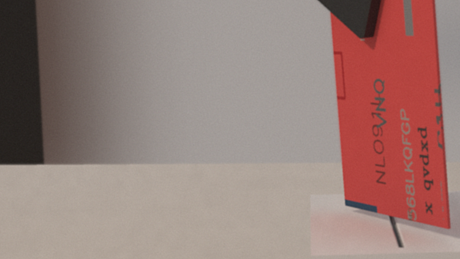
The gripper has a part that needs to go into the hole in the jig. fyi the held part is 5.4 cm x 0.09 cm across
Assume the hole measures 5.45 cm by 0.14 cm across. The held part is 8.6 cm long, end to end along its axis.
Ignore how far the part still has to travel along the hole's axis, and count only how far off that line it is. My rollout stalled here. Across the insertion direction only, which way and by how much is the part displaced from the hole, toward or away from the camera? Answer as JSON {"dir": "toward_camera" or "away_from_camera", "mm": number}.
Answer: {"dir": "away_from_camera", "mm": 3}
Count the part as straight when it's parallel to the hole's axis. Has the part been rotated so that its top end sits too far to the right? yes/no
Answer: no
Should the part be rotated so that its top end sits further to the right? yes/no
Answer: yes
